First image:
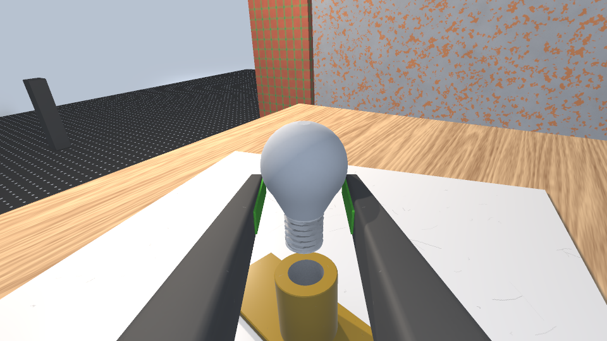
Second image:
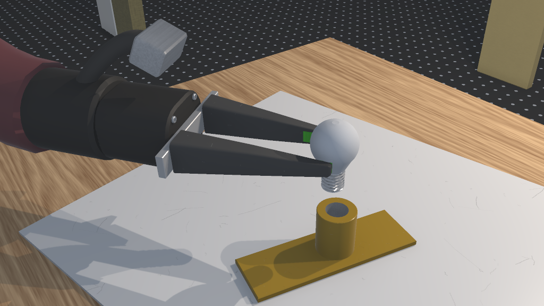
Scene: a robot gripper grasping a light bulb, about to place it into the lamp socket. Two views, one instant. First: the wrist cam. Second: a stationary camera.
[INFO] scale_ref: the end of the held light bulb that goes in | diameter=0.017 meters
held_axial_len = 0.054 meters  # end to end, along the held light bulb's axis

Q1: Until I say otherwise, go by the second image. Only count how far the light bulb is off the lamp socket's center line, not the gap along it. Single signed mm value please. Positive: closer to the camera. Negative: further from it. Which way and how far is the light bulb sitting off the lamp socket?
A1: -0.8
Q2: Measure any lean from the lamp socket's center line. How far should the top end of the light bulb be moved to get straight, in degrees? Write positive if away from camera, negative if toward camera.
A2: +2°
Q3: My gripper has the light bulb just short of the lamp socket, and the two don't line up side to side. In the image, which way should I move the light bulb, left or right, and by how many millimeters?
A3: Right, 4.2 mm
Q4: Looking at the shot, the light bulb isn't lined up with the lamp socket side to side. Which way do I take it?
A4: Right
